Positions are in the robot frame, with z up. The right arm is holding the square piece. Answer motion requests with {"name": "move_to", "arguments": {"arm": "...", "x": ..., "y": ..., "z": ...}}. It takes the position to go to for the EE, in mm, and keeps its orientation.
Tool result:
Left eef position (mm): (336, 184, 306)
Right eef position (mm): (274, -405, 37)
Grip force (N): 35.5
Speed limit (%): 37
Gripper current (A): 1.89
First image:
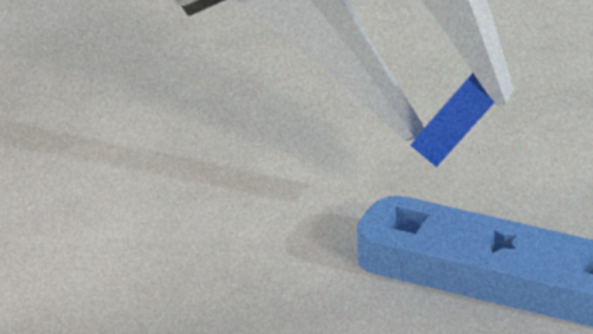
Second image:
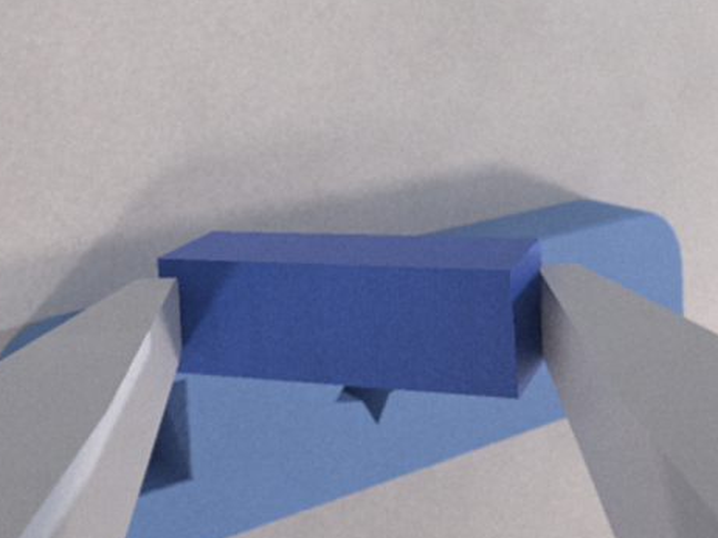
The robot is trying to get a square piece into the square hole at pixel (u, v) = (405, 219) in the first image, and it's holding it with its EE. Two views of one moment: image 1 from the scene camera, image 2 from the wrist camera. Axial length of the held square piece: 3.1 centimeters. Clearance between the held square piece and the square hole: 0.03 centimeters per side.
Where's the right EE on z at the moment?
37
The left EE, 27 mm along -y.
{"name": "move_to", "arguments": {"arm": "left", "x": 336, "y": 157, "z": 306}}
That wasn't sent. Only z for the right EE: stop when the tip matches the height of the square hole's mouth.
{"name": "move_to", "arguments": {"arm": "right", "x": 274, "y": -405, "z": 24}}
